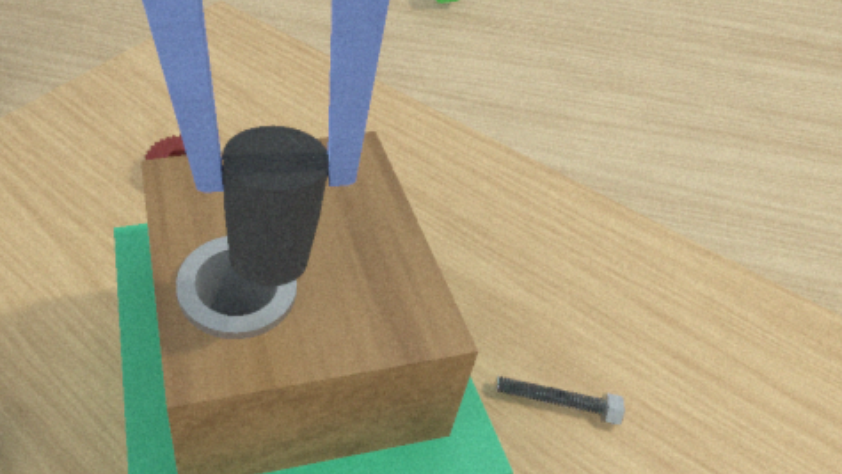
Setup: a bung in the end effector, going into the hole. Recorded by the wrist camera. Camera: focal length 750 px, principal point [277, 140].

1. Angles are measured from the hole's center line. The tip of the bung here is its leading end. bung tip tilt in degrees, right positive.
-2.9
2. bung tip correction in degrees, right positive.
2.9
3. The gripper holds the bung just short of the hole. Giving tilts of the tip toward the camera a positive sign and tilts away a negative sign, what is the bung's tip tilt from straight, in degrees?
+5.9°
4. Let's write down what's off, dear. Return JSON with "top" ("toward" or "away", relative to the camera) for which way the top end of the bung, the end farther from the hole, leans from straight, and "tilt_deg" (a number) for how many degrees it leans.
{"top": "away", "tilt_deg": 5.9}
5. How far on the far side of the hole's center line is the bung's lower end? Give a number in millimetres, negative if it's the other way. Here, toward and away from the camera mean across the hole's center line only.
-9.7
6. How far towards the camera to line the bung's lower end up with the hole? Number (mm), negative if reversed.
-9.7
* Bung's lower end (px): [268, 257]
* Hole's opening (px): [236, 281]
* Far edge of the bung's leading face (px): [267, 230]
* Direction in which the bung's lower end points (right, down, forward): [-0.06, 0.81, 0.58]
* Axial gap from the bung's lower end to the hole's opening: 20.7 mm
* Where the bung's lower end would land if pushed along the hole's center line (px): [268, 313]
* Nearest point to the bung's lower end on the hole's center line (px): [234, 224]
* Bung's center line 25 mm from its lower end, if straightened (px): [269, 176]
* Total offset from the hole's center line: 12.3 mm
